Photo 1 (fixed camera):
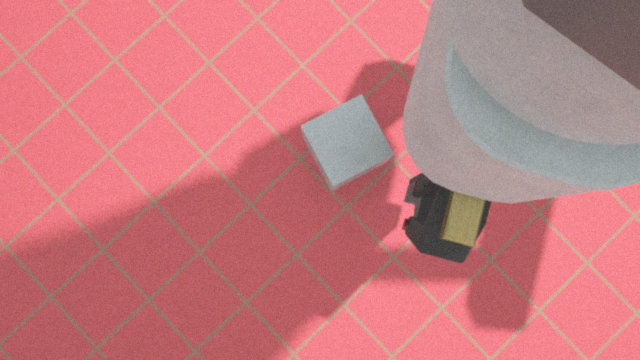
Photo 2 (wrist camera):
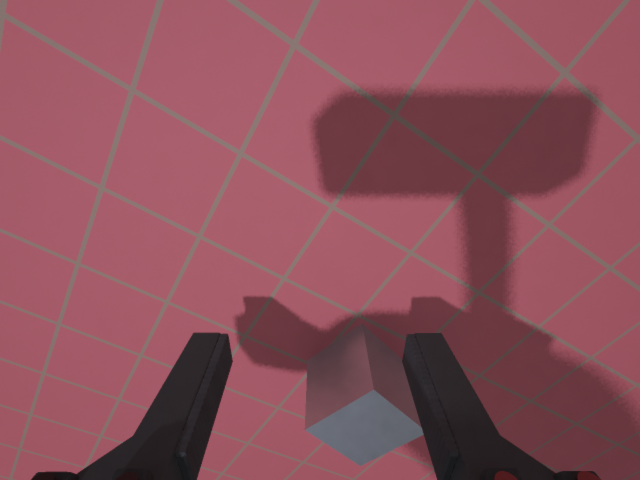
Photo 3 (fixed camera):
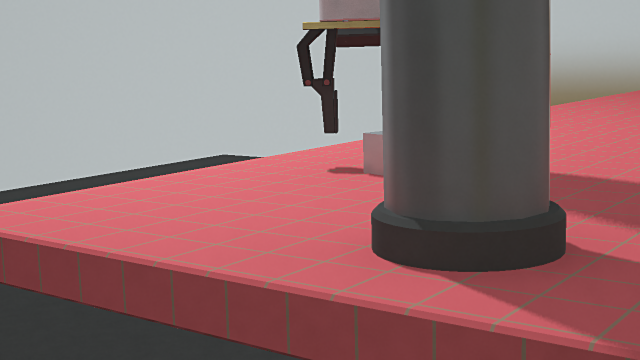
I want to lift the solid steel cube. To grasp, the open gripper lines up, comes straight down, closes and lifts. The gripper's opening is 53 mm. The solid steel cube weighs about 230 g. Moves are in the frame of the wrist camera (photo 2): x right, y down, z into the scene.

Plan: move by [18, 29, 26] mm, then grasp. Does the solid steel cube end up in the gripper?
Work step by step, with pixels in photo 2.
Open fingertips: [295, 398] and [431, 398]
Their height above the table: 18 mm
Way in: clear.
The fingers overlap it by 13 mm from their tips.
Width at the pads: 43 mm
Once gripped, the pads press on it head-on.
Weight: about 230 g
Center of mass: [361, 392], 1 mm horizontally from the middle of where it's gripped
The pads can hold that.
Answer: Yes

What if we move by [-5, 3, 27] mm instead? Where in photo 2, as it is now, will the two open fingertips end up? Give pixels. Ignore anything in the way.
[238, 332] and [373, 332]

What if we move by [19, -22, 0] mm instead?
[291, 274] and [464, 274]

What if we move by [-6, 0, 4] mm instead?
[214, 342] and [380, 343]
